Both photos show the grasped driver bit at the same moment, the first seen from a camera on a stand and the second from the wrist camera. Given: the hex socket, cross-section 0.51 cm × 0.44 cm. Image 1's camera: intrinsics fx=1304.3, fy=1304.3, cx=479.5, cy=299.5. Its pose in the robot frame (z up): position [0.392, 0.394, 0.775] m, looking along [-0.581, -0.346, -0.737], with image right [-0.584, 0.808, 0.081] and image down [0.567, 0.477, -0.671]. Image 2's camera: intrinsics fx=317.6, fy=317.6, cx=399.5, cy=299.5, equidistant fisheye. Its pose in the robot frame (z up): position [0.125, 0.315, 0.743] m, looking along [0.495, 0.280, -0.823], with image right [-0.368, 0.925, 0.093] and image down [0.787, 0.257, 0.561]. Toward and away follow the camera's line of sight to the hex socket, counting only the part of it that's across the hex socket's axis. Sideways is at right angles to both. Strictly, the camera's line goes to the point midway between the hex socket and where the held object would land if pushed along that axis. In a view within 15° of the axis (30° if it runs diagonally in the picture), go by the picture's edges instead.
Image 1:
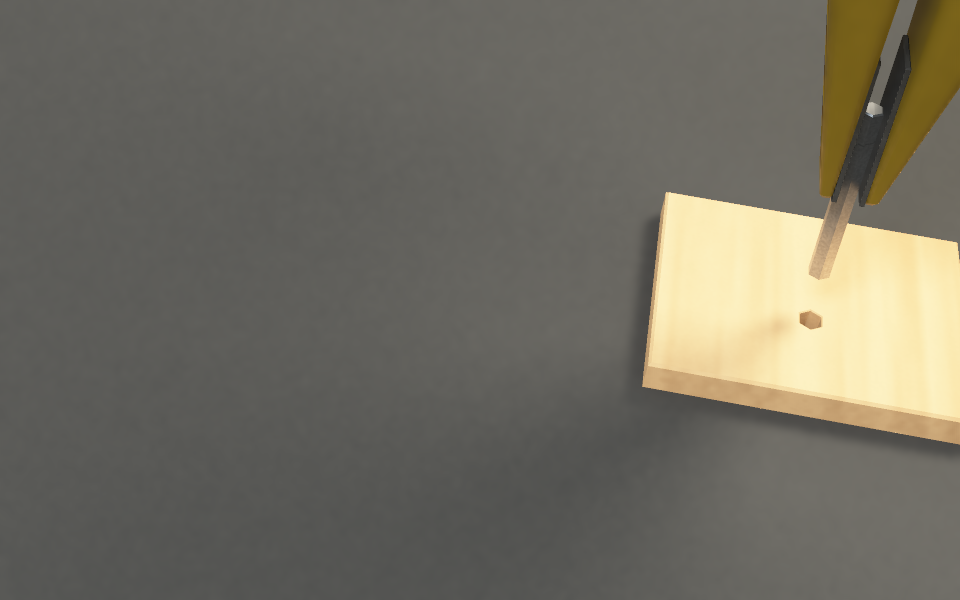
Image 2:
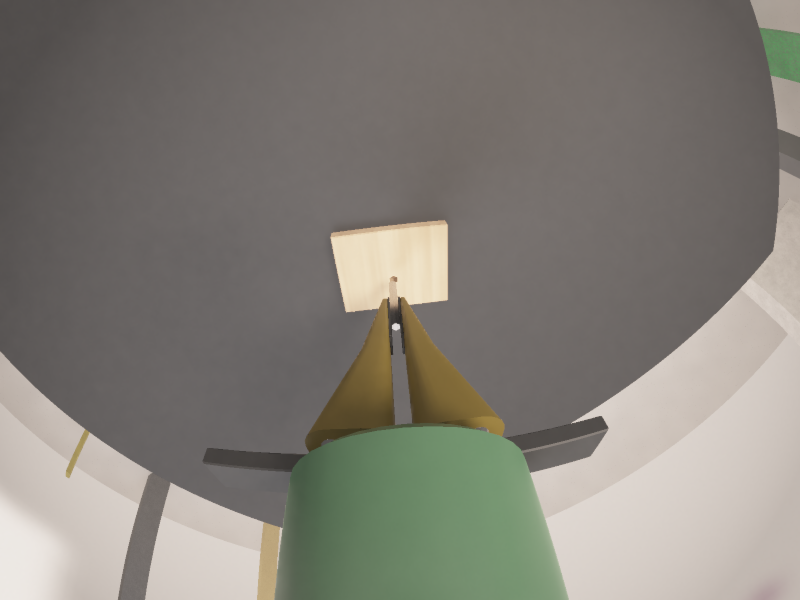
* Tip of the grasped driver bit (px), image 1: (818, 273)
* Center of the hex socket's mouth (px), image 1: (810, 319)
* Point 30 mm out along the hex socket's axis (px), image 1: (855, 209)
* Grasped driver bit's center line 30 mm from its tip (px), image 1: (858, 150)
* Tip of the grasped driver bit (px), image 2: (392, 284)
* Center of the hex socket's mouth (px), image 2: (393, 279)
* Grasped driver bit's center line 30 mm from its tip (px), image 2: (394, 315)
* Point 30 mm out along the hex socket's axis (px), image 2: (398, 310)
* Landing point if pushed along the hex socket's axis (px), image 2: (391, 275)
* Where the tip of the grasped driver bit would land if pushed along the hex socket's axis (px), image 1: (805, 306)
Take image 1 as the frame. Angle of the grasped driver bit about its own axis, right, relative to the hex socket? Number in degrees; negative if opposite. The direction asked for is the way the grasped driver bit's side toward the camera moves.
-2
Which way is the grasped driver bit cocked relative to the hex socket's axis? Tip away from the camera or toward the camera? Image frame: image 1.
Toward
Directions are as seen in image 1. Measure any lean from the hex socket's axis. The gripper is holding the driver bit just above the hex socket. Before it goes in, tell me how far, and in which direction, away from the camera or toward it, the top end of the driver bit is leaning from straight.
3 degrees, away from the camera
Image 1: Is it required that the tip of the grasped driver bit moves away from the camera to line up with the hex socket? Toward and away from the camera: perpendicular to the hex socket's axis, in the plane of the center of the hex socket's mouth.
No
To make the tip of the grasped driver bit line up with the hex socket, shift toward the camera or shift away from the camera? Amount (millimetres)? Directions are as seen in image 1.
Toward, 3 mm
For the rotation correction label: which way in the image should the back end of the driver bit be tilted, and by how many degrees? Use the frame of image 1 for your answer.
Right, 3°
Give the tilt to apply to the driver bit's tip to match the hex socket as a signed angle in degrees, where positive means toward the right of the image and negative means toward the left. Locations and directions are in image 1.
-3°
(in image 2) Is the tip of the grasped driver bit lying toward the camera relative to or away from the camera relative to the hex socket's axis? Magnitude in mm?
Toward, 3 mm
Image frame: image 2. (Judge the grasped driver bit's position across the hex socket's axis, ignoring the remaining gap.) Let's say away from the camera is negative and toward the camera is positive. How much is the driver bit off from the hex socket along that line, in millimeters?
+3 mm
